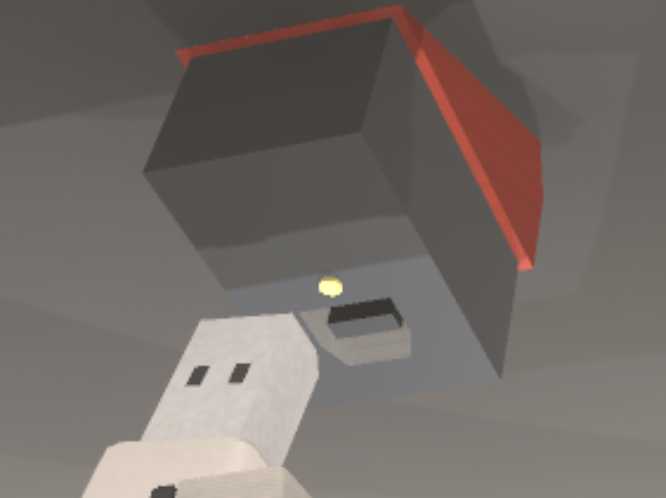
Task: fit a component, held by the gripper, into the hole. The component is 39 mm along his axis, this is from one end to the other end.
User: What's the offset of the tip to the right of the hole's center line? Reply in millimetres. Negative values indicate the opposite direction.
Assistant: -7.2
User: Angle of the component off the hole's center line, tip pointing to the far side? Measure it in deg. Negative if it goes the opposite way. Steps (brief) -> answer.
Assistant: If it were straight, the component would be seen about 53° from end-on
It's seen about 56° from end-on
Its rear end leans 56 - 53 = 3° to the far side, so its tip points to the near side
So: -3
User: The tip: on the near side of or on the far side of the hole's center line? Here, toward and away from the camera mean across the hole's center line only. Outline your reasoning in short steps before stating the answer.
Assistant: Tip at (268, 345), hole at (362, 333)
Gap along the axis ≈ 13.4 mm
Pushed straight in, it lands at (306, 218)
Its miss has a component of 99.7 px to the near side
Scale that way ≈ 7.46 px/mm
Offset = 99.7 / 7.46 = 13.4 mm
So: Near side
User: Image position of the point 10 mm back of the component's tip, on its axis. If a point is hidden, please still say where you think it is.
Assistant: (219, 454)
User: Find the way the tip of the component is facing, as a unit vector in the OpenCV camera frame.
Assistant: [0.15, -0.64, 0.75]
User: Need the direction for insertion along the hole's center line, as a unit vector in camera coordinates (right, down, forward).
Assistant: [0.03, -0.65, 0.76]
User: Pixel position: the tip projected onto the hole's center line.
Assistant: (331, 460)
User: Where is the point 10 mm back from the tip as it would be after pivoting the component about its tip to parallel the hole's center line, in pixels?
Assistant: (234, 455)
